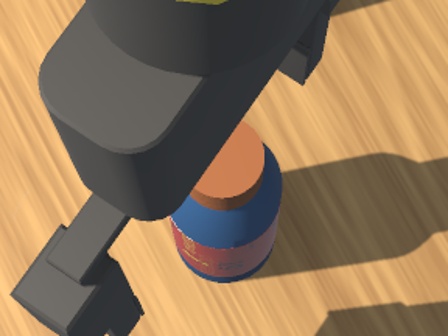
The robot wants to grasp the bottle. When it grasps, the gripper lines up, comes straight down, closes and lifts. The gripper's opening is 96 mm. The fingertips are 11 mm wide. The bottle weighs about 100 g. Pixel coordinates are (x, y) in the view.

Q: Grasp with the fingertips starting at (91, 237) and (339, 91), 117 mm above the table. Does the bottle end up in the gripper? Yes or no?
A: Yes
